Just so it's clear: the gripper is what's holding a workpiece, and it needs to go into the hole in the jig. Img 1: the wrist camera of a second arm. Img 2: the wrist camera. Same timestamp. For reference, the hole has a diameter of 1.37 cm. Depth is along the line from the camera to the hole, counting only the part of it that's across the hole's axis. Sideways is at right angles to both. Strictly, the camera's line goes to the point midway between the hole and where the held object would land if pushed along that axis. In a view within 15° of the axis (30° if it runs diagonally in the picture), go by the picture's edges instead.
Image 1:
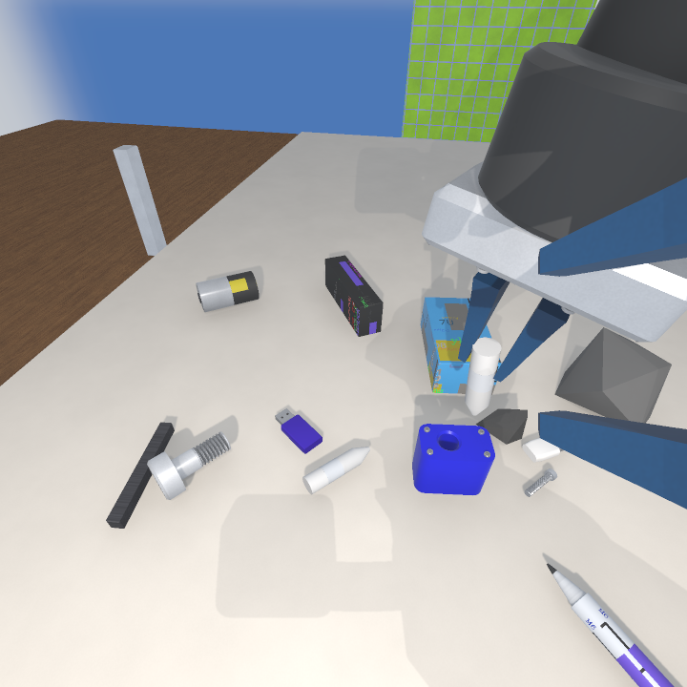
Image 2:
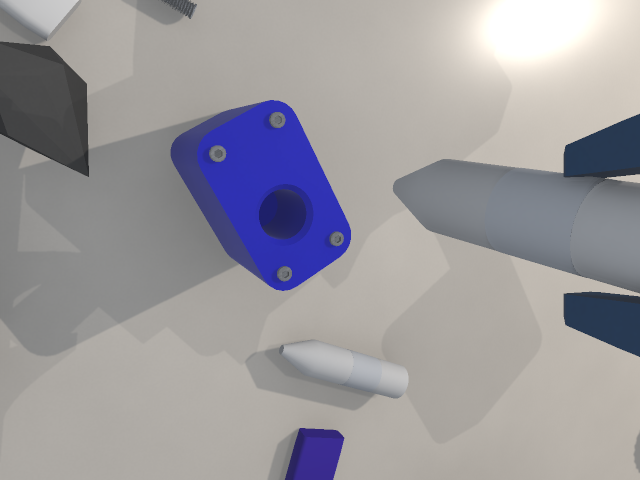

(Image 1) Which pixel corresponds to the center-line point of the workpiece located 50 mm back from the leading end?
x=485, y=352

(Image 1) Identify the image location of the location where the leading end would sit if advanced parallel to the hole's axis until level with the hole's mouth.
x=460, y=456

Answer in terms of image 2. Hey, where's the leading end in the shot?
x=399, y=186

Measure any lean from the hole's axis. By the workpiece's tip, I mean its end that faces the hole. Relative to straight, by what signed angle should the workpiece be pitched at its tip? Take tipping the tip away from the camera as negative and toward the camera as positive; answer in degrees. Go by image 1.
+7°

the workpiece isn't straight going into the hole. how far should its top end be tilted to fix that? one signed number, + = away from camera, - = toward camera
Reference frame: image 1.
+7°

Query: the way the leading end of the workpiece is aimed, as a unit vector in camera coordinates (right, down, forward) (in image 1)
[0.11, 0.72, 0.69]

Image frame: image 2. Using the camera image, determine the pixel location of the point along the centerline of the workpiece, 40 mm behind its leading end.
x=598, y=228

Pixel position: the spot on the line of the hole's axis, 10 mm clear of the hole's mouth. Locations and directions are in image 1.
x=451, y=431

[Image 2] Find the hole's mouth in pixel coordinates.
x=285, y=215

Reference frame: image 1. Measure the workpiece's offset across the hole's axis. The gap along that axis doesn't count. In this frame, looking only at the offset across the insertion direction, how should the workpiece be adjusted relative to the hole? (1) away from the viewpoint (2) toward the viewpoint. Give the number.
1

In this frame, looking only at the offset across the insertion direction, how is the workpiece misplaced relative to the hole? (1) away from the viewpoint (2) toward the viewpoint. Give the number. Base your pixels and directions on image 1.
2

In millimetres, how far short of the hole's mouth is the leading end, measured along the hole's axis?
42 mm

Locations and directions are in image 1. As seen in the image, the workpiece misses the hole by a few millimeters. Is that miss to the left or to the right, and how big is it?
To the right, 10 mm

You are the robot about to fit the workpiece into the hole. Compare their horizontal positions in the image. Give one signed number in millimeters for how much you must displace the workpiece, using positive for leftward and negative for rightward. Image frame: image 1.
+10 mm

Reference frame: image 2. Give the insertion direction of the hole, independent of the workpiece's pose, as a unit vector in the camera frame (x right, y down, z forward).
[-0.42, -0.16, 0.90]

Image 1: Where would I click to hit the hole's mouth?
x=449, y=440

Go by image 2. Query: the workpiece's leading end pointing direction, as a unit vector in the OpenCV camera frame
[-0.52, -0.22, 0.82]

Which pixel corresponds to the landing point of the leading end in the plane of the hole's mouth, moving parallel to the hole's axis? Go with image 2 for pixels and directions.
x=311, y=175

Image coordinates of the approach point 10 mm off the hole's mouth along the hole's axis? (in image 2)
x=299, y=220

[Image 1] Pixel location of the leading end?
x=474, y=413

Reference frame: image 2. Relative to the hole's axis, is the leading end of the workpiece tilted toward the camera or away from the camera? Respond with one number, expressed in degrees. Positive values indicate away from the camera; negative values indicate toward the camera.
-8

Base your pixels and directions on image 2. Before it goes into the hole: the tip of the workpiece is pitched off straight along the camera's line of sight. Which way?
Toward the lens

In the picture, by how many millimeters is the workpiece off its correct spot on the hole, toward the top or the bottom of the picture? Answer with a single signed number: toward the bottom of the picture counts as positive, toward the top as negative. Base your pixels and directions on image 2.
-12 mm

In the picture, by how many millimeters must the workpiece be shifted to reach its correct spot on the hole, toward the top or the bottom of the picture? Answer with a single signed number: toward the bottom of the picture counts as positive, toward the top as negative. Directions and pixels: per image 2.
+12 mm
